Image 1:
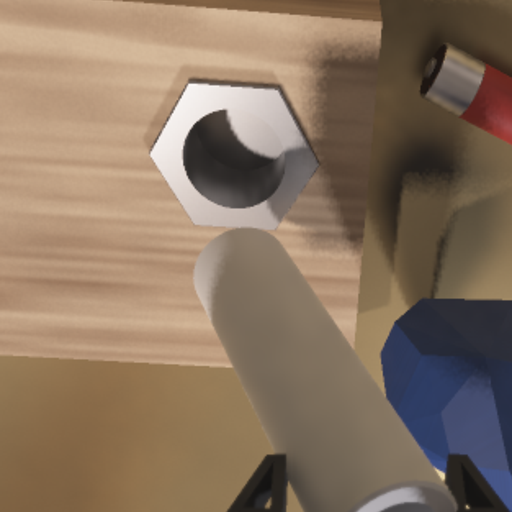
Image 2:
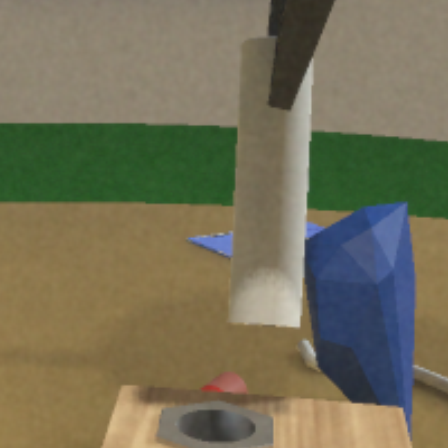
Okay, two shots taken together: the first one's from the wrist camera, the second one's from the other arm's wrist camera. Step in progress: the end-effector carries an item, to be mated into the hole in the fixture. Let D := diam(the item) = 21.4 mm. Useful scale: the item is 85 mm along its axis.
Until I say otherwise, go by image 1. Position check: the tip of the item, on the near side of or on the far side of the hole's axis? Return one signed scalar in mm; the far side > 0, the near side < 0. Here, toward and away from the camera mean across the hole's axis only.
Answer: +11

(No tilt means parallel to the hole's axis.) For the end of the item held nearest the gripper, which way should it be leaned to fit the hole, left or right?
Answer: left

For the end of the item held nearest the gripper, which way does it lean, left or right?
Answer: right
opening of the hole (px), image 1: (234, 160)
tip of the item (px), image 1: (241, 273)
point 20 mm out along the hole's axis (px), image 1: (225, 195)
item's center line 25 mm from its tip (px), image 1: (276, 332)
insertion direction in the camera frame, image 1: [-0.02, -0.62, 0.78]
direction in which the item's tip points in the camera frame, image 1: [-0.37, -0.59, 0.72]
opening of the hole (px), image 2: (216, 425)
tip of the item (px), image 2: (263, 324)
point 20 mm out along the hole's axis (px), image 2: (219, 364)
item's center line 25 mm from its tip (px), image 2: (268, 241)
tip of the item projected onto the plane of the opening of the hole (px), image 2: (256, 422)
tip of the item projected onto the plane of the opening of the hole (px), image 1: (253, 210)

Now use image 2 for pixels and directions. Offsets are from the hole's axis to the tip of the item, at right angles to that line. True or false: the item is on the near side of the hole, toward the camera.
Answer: False

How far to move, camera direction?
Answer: 4 mm toward the camera.

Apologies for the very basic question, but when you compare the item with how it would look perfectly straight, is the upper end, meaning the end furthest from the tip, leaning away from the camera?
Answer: Yes

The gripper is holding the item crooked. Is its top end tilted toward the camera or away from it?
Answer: away
